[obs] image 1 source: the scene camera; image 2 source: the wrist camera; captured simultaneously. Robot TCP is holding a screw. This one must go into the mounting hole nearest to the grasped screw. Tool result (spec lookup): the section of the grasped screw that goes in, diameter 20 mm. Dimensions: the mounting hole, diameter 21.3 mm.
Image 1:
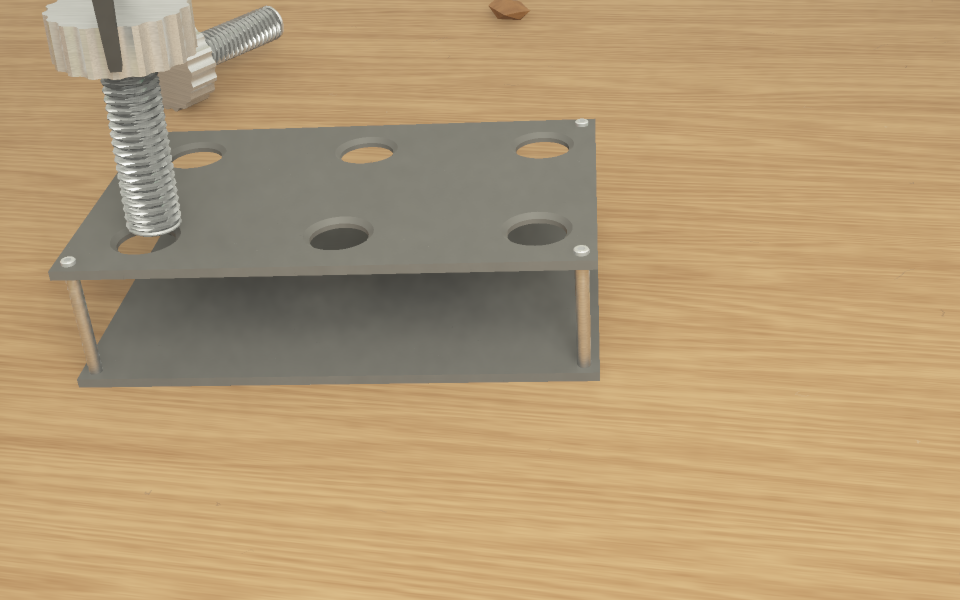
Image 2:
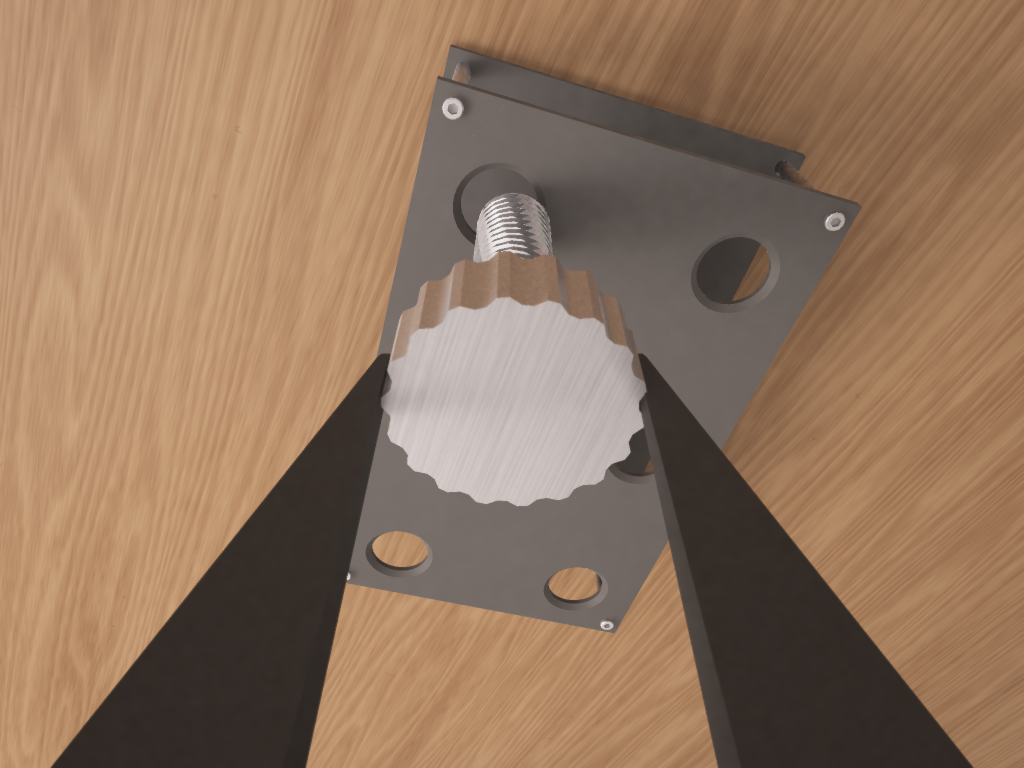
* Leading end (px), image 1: [154, 225]
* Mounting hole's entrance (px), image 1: [145, 237]
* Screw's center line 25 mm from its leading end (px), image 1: [144, 162]
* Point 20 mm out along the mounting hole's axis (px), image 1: [134, 187]
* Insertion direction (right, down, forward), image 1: [0.06, 0.86, 0.51]
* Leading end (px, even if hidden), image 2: [513, 225]
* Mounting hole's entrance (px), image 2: [499, 209]
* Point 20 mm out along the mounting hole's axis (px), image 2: [498, 238]
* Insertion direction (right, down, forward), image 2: [0.00, -0.56, 0.83]
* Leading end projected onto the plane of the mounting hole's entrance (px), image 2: [513, 222]
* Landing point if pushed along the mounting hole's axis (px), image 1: [156, 231]

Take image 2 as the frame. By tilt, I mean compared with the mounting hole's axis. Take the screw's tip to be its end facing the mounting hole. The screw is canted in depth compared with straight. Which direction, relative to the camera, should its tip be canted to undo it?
Away from the camera

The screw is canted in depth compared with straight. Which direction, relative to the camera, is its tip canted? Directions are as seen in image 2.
Toward the camera

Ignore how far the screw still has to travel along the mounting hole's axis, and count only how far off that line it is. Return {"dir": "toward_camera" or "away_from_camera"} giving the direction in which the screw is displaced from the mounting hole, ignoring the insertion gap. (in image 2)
{"dir": "away_from_camera"}

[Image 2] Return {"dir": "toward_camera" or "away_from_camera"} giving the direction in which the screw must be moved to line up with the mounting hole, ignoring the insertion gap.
{"dir": "toward_camera"}
